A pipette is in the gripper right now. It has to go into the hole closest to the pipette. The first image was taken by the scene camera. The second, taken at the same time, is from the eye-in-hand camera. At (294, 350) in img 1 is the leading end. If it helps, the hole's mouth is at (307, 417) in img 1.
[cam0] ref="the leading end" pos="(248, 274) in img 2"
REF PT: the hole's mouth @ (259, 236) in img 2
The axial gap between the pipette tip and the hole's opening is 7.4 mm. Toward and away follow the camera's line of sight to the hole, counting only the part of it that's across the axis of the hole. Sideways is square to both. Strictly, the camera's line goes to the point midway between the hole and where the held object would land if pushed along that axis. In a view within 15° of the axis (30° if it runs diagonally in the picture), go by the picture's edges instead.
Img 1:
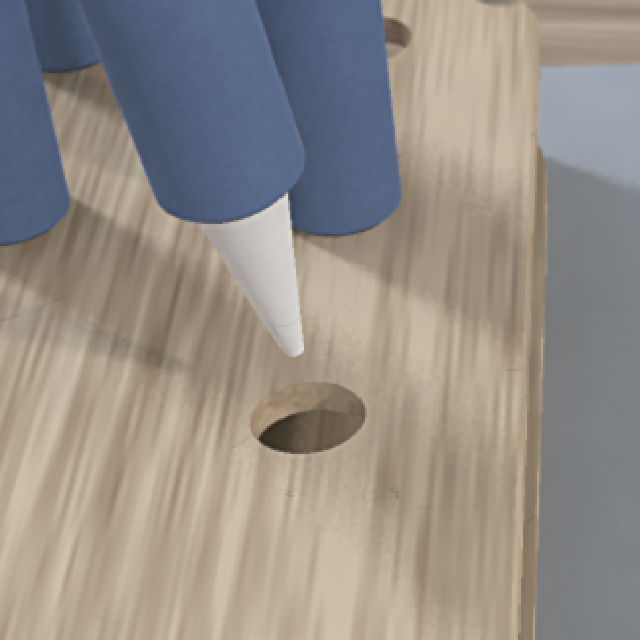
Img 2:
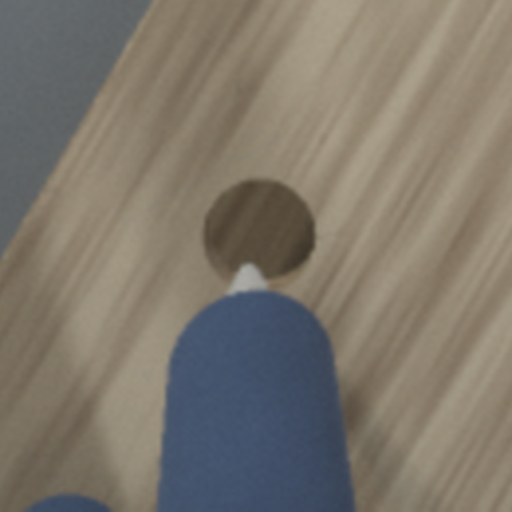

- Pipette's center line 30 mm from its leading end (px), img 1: (197, 84)
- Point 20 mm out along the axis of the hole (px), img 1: (280, 243)
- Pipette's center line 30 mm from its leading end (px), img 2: (253, 429)
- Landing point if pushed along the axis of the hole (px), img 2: (259, 245)
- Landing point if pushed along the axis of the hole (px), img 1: (303, 412)

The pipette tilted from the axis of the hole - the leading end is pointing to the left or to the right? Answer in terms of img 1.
Right

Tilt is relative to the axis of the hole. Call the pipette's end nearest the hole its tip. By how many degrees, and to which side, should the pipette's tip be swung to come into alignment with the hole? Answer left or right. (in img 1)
9 degrees, left

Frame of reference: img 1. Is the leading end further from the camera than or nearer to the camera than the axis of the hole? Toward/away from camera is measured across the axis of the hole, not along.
Further

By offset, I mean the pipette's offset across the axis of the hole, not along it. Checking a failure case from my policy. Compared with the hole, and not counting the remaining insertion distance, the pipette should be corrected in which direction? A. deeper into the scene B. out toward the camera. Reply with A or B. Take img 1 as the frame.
B

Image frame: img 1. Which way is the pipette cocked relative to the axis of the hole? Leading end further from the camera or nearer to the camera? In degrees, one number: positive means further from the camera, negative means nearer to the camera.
2
